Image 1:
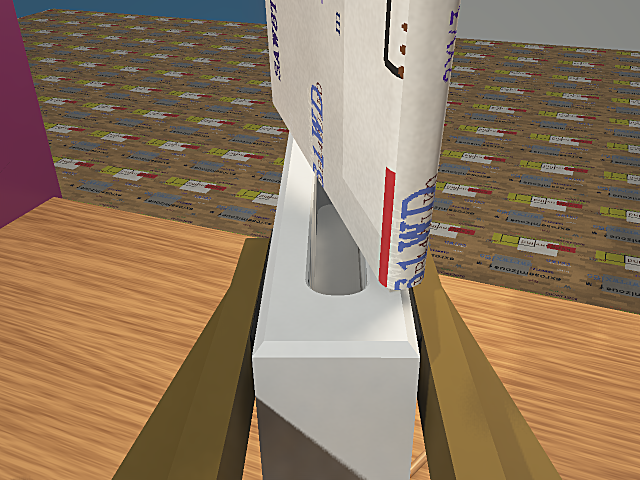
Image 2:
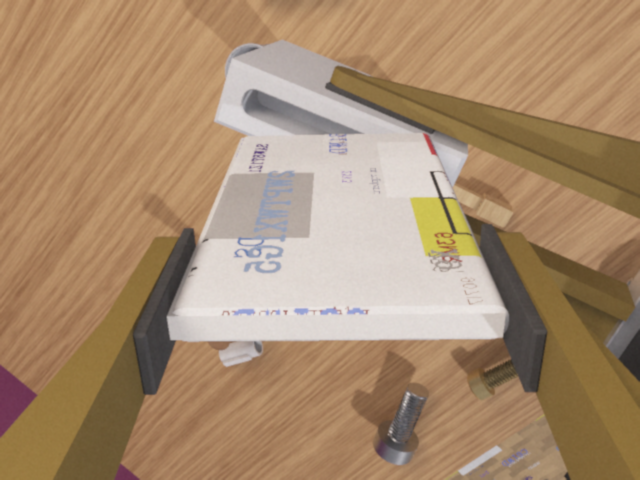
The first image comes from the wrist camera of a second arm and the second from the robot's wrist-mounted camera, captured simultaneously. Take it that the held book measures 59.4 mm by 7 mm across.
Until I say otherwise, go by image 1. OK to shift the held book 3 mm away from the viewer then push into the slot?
Not yet. Swing the held book's tail end 12° away from the viewer, pivoting on its tip. Roll it 21° clockwise, as seen from its tail end. Then make that move, and slide it straight in.

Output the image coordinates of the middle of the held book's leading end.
(335, 177)

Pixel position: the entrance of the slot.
(337, 198)

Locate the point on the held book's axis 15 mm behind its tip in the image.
(336, 103)

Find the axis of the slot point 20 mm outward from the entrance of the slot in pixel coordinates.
(337, 93)

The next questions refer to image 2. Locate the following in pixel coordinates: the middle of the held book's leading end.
(336, 144)

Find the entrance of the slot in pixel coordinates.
(329, 135)

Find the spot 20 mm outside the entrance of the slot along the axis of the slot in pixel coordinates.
(316, 150)

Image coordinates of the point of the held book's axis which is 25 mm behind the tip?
(336, 172)

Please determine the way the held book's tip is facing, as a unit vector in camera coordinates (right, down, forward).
[0.02, -0.45, 0.89]

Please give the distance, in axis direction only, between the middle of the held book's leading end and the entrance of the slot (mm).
6

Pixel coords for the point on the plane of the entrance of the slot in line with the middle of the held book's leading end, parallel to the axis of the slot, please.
(339, 140)

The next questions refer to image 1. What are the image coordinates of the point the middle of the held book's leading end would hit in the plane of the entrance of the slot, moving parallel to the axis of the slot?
(335, 206)

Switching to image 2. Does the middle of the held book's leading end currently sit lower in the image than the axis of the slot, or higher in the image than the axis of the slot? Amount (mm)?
1 mm lower
